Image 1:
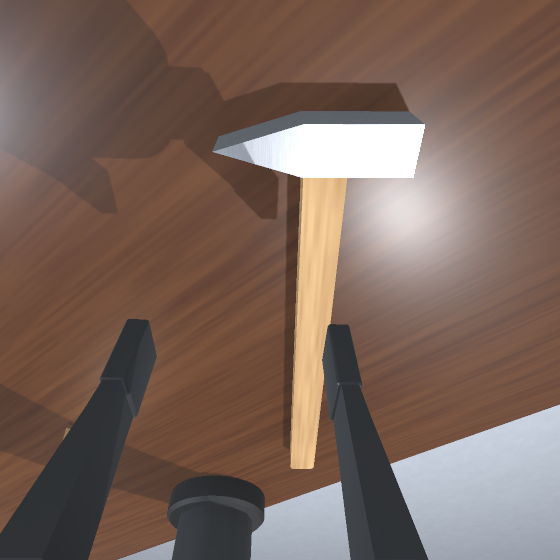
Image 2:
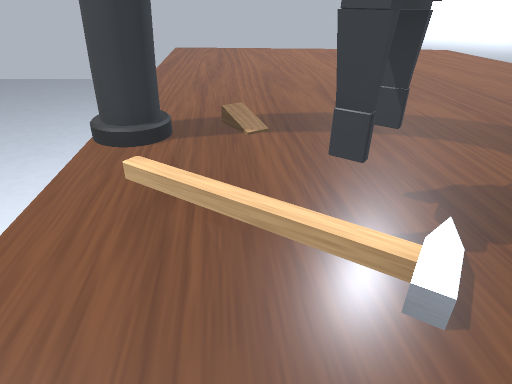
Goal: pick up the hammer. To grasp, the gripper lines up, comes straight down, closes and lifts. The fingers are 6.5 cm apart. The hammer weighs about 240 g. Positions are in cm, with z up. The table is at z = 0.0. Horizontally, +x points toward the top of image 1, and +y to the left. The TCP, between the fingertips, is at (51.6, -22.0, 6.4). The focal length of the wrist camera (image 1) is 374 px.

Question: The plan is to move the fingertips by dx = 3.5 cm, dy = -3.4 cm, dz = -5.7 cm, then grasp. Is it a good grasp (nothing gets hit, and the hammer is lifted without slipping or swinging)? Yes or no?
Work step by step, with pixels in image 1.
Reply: Open fingertips: (247, 189) and (391, 194)
Their height above the table: 0.6 cm
Way in: clear.
The fingers overlap it by 0.9 cm from their tips.
Width at the pads: 1.8 cm
Once gripped, the pads press on it head-on.
Weight: about 240 g
Center of mass: (327, 194), 0.2 cm horizontally from the middle of where it's gripped
The pads can hold that.
Answer: Yes

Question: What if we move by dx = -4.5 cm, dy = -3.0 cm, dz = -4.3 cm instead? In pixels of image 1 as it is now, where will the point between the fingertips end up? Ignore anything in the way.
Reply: (305, 340)
